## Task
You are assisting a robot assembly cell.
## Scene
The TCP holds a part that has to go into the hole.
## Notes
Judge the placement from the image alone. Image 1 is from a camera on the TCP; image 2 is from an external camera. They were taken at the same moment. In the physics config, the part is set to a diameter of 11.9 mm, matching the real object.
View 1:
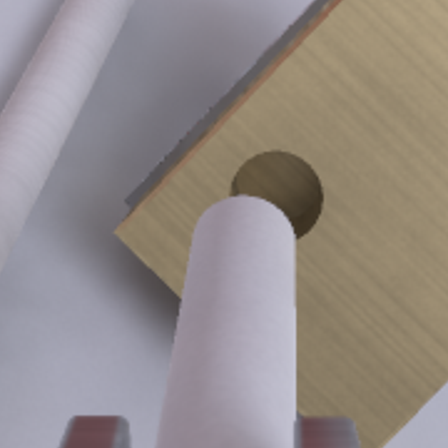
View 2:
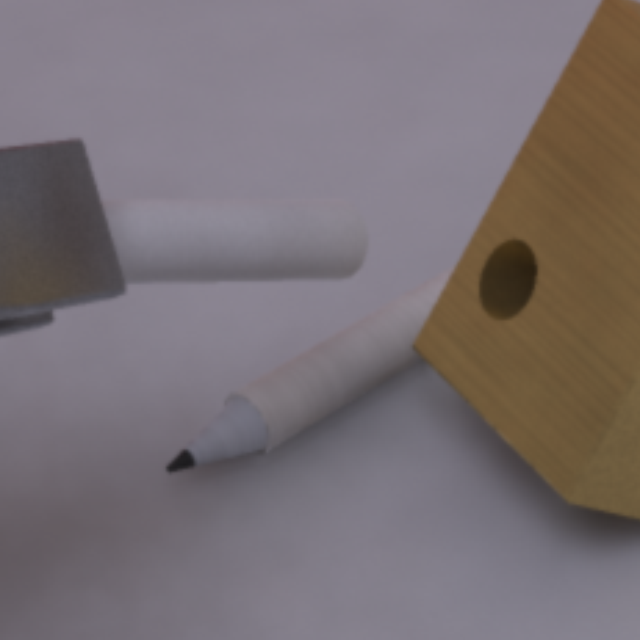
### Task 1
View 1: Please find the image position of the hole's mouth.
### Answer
(276, 197)
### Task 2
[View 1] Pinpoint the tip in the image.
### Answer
(243, 243)
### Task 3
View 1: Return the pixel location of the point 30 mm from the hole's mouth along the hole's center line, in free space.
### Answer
(270, 240)
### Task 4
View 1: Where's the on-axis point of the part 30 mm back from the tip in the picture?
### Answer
(231, 385)
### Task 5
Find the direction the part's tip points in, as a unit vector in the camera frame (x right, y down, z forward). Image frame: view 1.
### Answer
[0.05, -0.25, 0.97]
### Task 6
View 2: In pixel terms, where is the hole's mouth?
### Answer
(507, 279)
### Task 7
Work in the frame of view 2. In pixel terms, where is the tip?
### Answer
(340, 240)
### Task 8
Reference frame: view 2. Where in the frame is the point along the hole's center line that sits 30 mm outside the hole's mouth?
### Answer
(361, 237)
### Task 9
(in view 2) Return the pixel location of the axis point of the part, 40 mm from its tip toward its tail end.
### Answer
(130, 241)
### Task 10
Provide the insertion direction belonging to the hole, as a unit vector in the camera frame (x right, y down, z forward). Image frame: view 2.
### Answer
[0.65, 0.22, 0.73]
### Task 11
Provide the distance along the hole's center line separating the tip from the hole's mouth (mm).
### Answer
31.6 mm
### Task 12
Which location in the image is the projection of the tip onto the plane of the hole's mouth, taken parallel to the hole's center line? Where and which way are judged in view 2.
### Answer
(494, 284)
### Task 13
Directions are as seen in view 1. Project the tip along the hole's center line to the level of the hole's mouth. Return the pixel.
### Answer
(254, 197)
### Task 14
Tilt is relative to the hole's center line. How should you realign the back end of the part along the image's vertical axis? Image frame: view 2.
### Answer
Tilt it up
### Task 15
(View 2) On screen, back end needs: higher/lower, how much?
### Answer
Higher, 12°
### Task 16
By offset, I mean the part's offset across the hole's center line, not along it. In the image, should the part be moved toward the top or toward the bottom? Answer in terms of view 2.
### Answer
Top
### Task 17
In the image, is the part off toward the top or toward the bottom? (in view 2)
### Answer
Bottom
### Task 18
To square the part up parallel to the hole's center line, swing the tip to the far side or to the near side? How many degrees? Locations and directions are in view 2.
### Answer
near side, 6°
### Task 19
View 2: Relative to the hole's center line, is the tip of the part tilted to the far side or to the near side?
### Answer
far side
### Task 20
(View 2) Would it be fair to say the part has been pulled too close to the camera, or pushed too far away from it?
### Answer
pushed
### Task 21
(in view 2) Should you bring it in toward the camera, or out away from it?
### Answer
In toward the camera
